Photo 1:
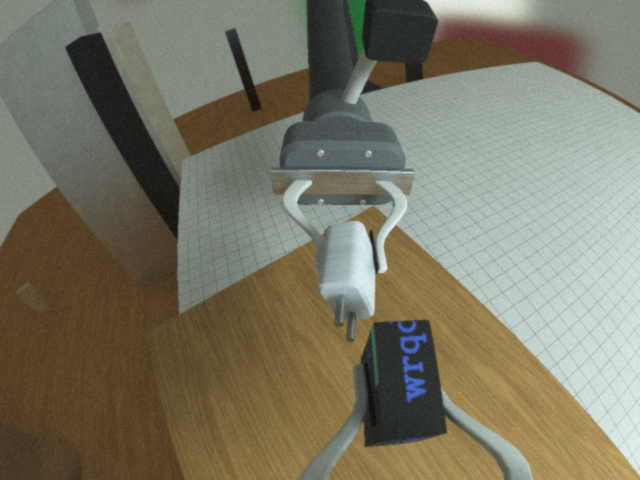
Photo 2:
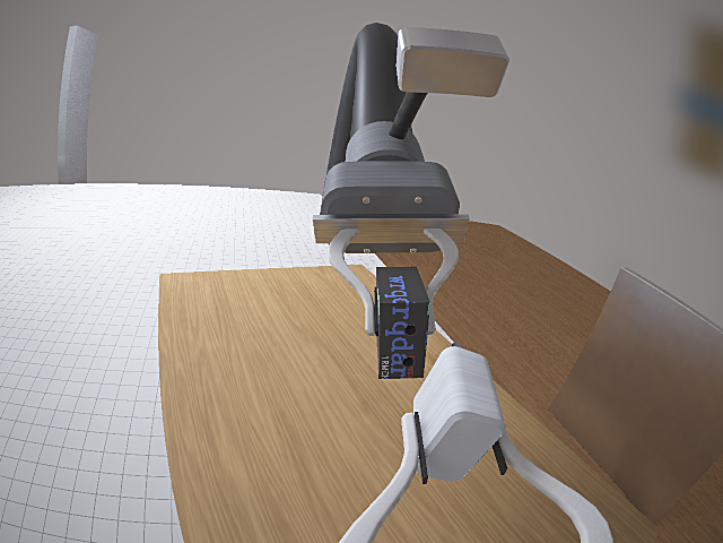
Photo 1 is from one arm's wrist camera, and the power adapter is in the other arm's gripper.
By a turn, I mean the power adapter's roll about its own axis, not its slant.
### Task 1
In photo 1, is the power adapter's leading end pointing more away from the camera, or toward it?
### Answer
Toward
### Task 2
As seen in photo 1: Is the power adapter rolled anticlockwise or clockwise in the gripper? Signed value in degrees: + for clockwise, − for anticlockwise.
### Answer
-21
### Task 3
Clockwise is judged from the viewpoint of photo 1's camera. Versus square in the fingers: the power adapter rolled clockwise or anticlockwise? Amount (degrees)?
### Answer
Anticlockwise, 21 deg
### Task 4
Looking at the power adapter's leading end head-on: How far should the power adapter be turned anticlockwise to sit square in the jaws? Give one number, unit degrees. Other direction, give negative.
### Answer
-21
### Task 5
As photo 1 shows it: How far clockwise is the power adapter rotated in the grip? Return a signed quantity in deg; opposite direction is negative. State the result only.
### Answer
-21
